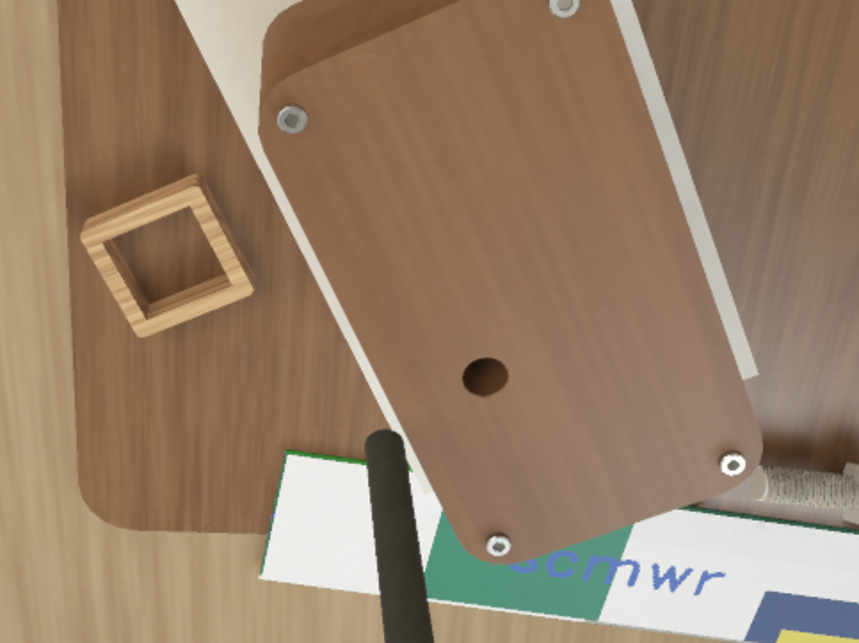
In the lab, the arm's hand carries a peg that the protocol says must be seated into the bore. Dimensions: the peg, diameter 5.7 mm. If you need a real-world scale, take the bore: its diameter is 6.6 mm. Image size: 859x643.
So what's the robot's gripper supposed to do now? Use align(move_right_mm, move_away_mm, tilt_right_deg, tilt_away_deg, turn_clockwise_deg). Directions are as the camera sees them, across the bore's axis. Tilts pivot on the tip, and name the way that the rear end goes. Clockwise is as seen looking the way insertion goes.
align(16.3, -3.6, 0, -2, 0)
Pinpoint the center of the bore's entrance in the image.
[485, 377]
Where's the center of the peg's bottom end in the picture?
[384, 443]
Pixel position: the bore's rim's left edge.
[463, 381]
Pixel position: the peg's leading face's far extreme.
[387, 458]
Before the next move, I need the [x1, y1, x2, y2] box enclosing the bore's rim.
[462, 358, 507, 396]
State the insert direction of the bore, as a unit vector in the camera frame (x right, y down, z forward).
[0.00, -0.41, 0.91]
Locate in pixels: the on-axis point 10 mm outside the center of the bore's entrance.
[496, 417]
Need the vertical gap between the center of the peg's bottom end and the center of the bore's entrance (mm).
6.4 mm
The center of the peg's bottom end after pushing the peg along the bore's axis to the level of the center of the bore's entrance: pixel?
[380, 417]
